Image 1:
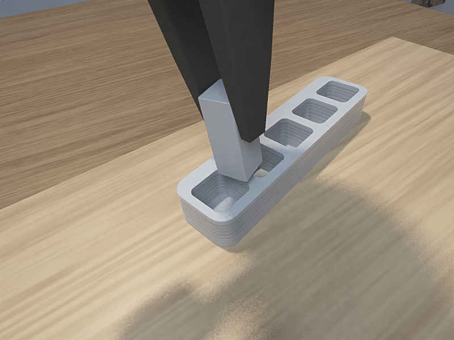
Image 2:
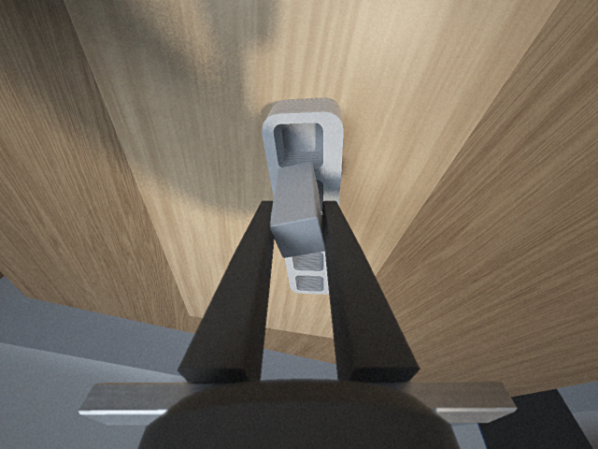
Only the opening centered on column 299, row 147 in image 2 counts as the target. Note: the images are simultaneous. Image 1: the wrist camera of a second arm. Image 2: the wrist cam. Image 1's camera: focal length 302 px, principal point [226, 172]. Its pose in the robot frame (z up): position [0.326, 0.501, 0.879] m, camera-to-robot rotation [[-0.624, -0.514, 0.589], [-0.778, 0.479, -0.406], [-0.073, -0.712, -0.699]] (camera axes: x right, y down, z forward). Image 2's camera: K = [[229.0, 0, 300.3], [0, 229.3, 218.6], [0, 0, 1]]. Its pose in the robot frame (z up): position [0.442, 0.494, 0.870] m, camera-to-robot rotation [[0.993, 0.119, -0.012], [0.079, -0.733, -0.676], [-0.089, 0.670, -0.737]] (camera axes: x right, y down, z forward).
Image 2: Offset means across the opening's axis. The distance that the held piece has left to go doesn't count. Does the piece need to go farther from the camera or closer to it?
Closer to the camera, by 18.2 mm.
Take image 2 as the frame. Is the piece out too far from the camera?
Yes
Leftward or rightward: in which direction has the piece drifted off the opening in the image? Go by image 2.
Rightward
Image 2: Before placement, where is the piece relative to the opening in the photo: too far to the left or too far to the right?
It's too far to the right.
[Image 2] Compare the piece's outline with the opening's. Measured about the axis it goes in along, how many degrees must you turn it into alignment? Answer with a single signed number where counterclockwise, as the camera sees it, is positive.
-9.9 degrees
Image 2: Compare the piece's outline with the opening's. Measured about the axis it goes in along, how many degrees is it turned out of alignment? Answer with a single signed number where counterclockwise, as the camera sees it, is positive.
+9.9 degrees
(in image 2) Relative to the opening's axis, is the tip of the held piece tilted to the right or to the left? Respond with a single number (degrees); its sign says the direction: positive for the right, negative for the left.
-4.8
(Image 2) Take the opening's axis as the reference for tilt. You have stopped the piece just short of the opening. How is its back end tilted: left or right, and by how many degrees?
Right, 4.8°
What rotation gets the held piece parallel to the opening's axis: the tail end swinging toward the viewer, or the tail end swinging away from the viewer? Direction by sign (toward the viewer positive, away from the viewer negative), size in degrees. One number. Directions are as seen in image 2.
-4.1
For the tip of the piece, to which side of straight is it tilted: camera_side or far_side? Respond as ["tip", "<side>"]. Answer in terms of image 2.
["tip", "far_side"]
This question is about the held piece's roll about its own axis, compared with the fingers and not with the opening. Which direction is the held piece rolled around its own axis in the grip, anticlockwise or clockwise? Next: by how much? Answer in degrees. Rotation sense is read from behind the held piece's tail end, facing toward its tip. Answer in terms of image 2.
anticlockwise, 14.0°
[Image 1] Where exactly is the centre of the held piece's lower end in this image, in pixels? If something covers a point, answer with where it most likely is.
[240, 167]
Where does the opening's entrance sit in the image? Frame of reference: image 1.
[220, 189]
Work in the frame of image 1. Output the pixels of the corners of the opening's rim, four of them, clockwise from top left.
[187, 192], [219, 167], [252, 187], [221, 215]
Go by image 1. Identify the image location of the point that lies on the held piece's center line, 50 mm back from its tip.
[226, 97]
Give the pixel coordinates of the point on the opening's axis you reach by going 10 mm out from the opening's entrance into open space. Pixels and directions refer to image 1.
[218, 178]
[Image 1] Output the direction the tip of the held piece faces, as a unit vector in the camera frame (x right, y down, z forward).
[0.18, 0.72, 0.67]
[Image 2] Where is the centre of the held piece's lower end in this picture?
[298, 179]
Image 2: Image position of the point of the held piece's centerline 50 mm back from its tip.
[298, 233]
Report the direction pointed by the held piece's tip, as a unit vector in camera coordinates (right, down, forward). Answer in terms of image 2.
[-0.01, -0.63, 0.78]
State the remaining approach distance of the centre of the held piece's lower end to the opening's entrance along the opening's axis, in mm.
6.1 mm
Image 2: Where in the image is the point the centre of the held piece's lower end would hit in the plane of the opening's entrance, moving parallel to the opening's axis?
[299, 174]
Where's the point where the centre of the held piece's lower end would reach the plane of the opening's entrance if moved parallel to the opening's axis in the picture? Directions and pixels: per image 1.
[240, 173]
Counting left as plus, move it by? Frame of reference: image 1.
14.1 mm
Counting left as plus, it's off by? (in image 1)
-14.1 mm
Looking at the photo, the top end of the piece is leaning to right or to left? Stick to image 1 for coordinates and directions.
left
